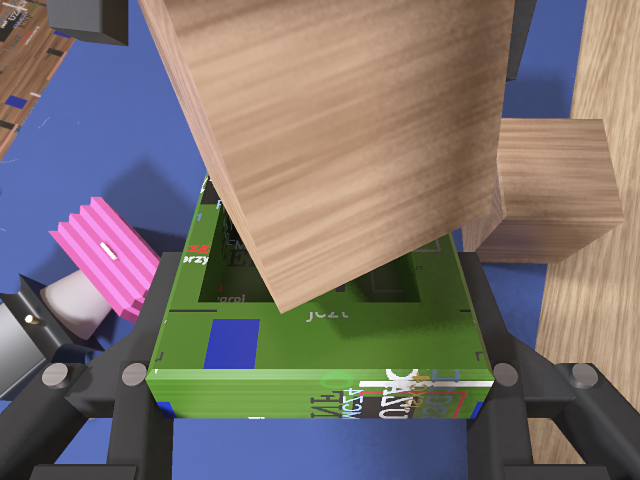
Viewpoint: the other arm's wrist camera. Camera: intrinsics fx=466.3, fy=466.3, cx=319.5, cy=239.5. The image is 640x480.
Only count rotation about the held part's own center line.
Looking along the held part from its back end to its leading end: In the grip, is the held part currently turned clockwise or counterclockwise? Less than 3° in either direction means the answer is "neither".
counterclockwise
